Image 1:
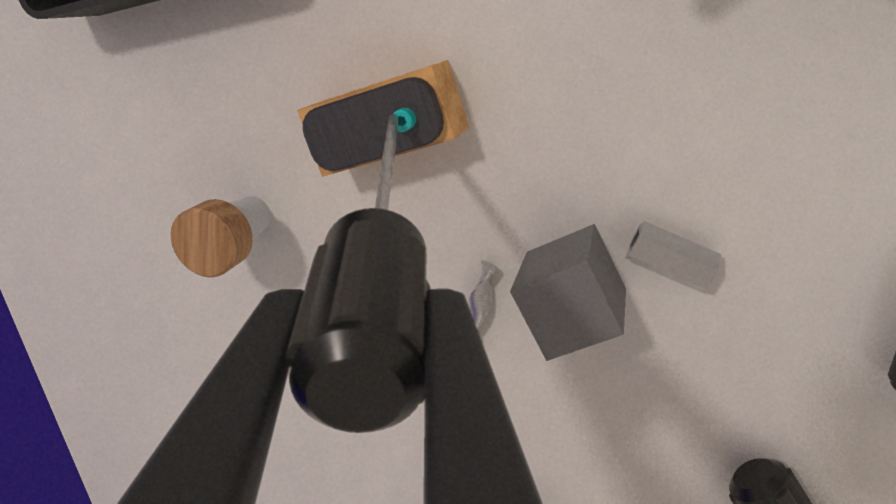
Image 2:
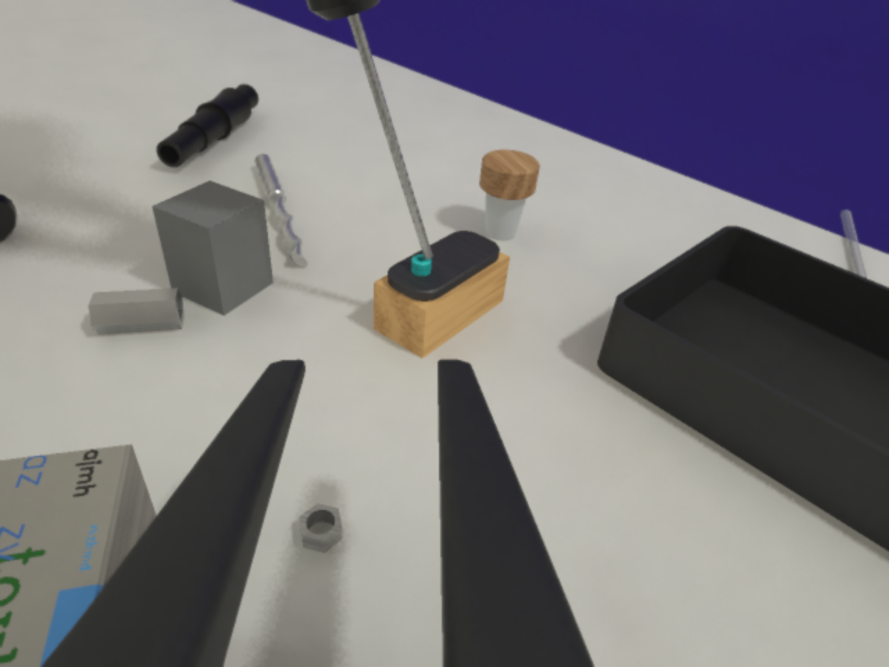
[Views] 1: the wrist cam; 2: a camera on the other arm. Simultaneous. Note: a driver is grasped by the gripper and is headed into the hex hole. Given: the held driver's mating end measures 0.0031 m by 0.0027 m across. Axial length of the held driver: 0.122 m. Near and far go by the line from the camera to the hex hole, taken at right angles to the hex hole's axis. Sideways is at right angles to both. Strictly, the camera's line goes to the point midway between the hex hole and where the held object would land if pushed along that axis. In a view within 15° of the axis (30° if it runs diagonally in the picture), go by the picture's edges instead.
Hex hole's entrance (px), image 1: [400, 121]
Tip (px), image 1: [393, 118]
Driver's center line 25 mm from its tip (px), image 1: [389, 149]
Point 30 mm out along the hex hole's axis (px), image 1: [364, 141]
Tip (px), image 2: [428, 257]
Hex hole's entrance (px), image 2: [421, 258]
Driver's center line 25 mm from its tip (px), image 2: [407, 190]
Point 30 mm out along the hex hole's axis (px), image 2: [427, 174]
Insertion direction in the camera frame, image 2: [-0.08, 0.79, 0.61]
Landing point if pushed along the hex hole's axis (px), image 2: [428, 258]
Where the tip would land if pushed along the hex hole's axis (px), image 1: [394, 117]
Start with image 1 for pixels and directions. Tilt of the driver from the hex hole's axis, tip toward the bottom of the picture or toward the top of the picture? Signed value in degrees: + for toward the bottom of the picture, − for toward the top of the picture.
-16
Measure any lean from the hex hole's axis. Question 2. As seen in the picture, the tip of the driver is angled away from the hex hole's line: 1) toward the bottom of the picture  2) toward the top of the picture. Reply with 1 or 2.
2
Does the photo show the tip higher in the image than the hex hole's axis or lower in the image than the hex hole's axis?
Higher
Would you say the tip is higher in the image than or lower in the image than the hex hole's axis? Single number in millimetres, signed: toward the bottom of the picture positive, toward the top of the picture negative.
-1.9
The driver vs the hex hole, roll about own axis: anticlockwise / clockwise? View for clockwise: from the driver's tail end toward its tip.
Clockwise
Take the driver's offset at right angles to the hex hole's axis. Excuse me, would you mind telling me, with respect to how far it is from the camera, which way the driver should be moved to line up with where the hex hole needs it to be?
Nearer the camera
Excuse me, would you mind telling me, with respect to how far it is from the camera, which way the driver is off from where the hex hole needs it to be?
Too far from the camera
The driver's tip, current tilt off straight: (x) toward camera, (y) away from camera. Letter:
y
